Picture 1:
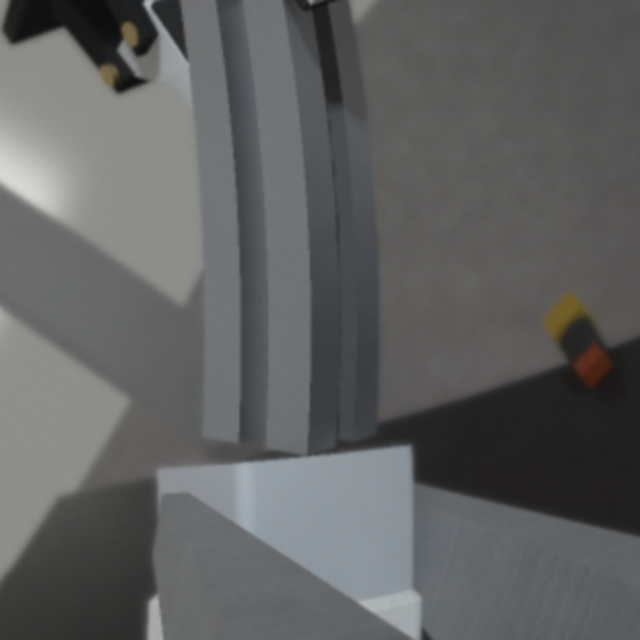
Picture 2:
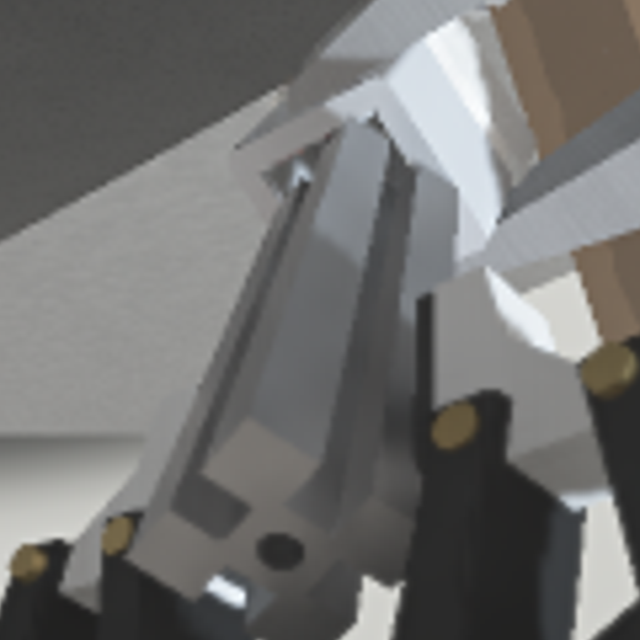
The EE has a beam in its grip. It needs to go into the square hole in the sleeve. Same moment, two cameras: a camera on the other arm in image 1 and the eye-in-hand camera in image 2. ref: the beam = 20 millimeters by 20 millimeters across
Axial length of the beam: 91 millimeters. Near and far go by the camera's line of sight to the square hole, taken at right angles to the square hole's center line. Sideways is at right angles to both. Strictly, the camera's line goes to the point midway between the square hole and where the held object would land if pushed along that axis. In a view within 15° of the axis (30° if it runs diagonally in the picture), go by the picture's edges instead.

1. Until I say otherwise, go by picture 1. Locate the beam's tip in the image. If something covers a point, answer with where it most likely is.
(291, 436)

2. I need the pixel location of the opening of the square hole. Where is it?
(279, 459)

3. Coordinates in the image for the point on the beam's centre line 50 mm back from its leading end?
(281, 105)

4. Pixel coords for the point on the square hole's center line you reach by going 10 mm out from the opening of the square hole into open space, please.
(276, 395)

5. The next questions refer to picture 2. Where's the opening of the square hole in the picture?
(354, 201)

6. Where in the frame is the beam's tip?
(366, 201)

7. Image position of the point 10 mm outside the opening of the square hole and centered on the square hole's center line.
(334, 230)

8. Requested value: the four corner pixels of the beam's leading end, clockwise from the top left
(350, 113), (459, 188), (381, 284), (274, 212)

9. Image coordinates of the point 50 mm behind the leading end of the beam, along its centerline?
(330, 349)

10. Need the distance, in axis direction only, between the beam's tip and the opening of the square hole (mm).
3 mm

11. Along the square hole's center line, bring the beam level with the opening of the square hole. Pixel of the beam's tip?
(372, 191)

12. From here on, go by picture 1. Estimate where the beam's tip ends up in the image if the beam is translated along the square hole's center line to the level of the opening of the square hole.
(292, 458)

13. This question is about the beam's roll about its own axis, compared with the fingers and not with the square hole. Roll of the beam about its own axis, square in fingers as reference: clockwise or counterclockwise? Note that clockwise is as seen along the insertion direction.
Counterclockwise

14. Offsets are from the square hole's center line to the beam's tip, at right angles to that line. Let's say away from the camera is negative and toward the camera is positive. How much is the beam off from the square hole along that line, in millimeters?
+3 mm

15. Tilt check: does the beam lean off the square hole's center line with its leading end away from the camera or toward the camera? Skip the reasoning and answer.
Away

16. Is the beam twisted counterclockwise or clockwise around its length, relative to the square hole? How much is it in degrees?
Counterclockwise, 22°
